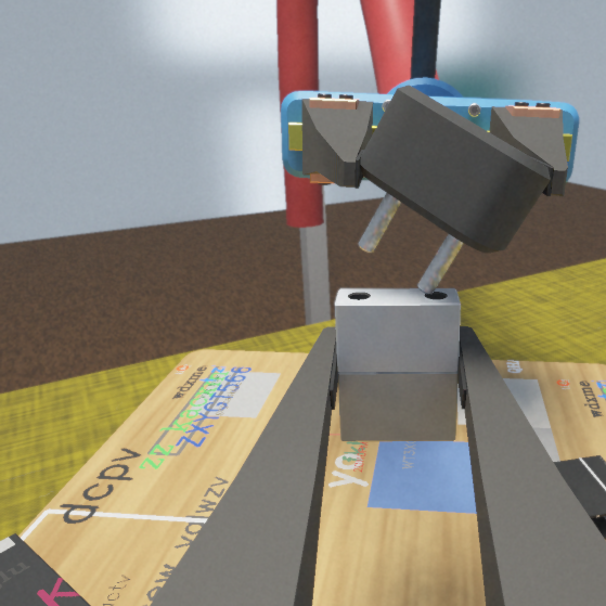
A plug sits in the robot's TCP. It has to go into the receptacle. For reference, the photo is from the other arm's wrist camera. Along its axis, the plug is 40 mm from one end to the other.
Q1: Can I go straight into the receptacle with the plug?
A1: No. Tilt the plug's tail end 29 degrees to the left, pivoting on its tip. Roll it 26 degrees anticlockwise, as seen from its tail end. Move the plug 1 mm to the right and 5 mm nearer to the camera. Then slide it straight in.
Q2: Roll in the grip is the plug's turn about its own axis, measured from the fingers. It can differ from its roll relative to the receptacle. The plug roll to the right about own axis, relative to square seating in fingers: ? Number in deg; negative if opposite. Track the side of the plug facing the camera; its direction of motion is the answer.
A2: -26
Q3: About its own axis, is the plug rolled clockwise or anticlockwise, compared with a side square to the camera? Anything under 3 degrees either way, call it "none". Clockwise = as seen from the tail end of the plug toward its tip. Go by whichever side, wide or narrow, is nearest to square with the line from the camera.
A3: clockwise
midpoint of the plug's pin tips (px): (394, 269)
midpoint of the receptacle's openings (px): (397, 295)
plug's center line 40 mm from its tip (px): (478, 126)
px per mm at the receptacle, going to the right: 4.0
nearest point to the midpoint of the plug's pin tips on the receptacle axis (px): (397, 275)
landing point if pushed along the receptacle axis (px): (394, 289)
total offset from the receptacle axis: 5 mm
